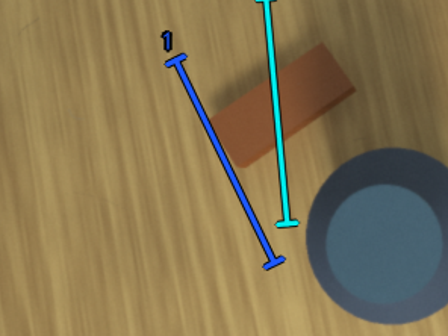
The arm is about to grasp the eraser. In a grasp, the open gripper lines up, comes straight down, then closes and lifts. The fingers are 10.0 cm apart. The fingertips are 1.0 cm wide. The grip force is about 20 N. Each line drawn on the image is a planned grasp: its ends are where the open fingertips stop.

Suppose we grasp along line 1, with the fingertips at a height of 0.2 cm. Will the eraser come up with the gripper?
No.
